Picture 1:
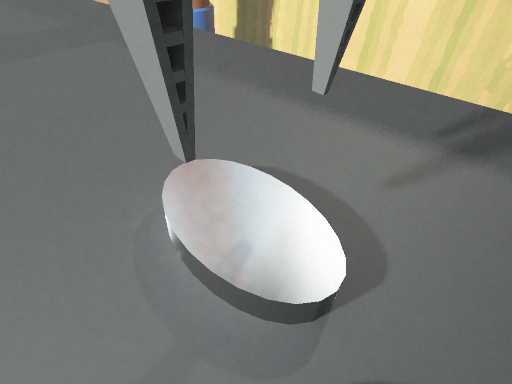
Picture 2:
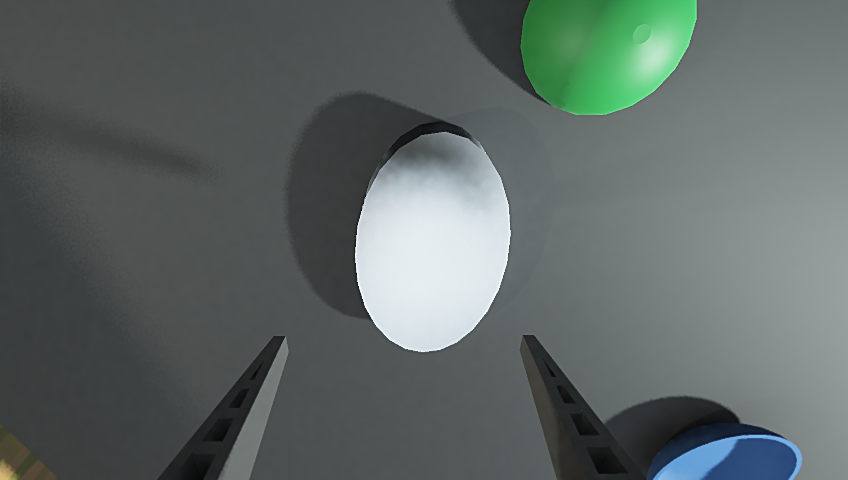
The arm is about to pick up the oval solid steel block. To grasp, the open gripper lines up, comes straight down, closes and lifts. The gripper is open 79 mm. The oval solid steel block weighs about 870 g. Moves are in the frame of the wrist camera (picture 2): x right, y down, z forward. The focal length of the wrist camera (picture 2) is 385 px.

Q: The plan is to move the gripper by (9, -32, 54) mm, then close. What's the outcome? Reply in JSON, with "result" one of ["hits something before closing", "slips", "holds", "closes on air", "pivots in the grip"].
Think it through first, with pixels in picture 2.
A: Open fingertips: (346, 244) and (511, 245)
Their height above the table: 6 mm
Way in: clear.
The fingers overlap it by 12 mm from their tips.
Width at the pads: 68 mm
Once gripped, the pads press on it head-on.
Weight: about 870 g
Center of mass: (431, 249), 0 mm horizontally from the middle of where it's gripped
The pads can hold that.
Answer: {"result": "holds"}

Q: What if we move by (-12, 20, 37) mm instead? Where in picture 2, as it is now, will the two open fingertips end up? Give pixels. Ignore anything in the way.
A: (289, 367) and (472, 365)

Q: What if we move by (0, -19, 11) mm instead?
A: (298, 282) and (513, 283)

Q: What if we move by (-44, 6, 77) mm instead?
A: (255, 316) and (404, 315)

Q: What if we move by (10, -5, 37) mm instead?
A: (342, 309) and (523, 309)
